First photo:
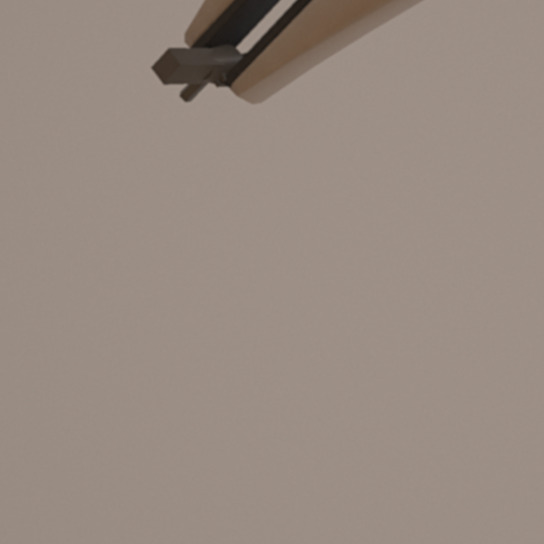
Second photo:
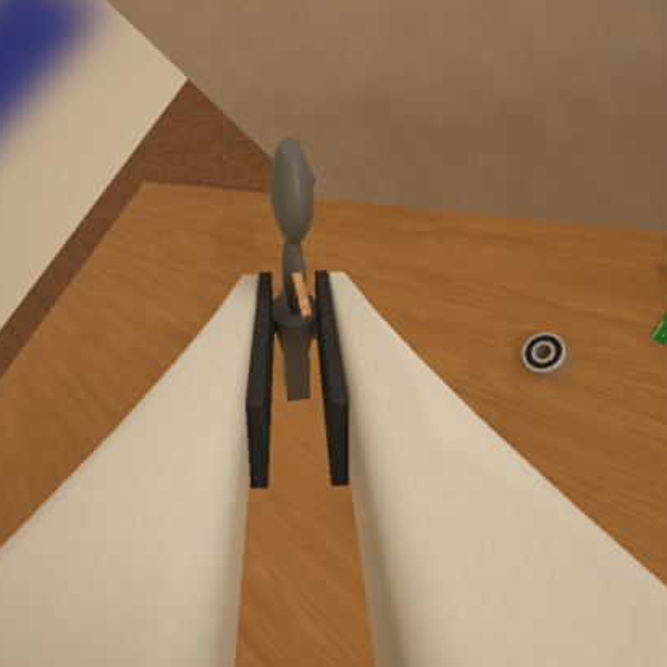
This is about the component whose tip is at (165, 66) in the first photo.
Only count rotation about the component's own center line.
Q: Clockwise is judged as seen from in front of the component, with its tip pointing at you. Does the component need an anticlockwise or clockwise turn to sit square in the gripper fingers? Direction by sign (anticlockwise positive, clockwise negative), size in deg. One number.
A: 7.5

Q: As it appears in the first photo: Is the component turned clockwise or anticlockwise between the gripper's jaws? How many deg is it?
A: 7.5° clockwise

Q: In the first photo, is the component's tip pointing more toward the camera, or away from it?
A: toward

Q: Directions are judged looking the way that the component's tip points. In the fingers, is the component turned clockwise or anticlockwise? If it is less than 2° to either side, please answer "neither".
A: anticlockwise
